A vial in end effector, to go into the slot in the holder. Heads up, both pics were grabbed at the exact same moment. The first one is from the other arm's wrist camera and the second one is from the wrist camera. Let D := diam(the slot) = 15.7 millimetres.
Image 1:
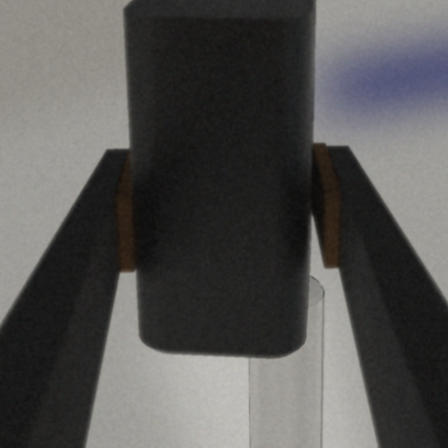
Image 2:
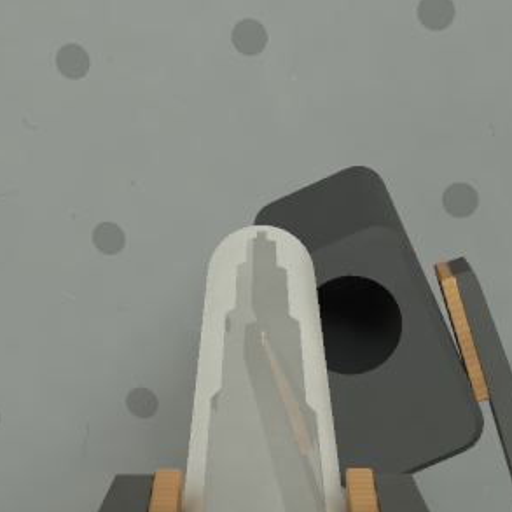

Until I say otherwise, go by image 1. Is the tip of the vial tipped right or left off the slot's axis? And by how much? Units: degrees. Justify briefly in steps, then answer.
Tip at x=286, y=286
30 mm back along its center line: x=286, y=418
If it were straight, that would be at x=284, y=415
The difference has a component of 1.1 px right
At about 4.87 px/mm, that's 1.1 / 4.87 = 0.2 mm
Its back end leans asin(0.2 / 30) = 0° that way
Answer: 0 degrees

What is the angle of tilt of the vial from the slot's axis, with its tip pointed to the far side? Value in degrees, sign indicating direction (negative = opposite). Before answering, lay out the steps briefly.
Tip at x=286, y=286
30 mm back along its center line: x=286, y=418
If it were straight, that would be at x=284, y=415
The difference has a component of 3.0 px to the near side
At about 3.19 px/mm, that's 3.0 / 3.19 = 0.9 mm
Its back end leans asin(0.9 / 30) = 2° that way, so its tip points to the far side
Answer: 2

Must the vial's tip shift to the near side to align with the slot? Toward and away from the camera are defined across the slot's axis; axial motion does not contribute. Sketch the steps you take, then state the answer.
Image 1: tip at x=286, y=286, slot at x=237, y=272
Image 2: tip at x=261, y=275, slot at x=350, y=325
Let g be the gap along the axis, d the offset away from image 1's camera, and s the offset to the right in image 1
s ≈ 8.9 mm
In image 1 it looks 3.0 mm out along the axis: 0.87 g - 0.49 d + 0.02 s = 3.0
In image 2 it looks -9.5 mm out along the axis: 0.28 g - 0.95 d + 0.15 s = -9.5
Solving: g = 11.6 mm, d = 14.8 mm
Answer: yes

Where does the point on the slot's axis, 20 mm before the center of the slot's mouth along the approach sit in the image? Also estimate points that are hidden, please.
x=238, y=369

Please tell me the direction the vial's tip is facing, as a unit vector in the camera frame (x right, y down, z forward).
[-0.01, -0.96, -0.28]

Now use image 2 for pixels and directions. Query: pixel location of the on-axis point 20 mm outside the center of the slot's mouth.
x=358, y=365

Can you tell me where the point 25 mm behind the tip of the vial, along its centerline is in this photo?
x=261, y=329

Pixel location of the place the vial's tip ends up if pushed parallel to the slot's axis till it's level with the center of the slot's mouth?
x=261, y=256

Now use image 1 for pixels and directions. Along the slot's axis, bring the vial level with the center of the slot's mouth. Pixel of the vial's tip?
x=286, y=233
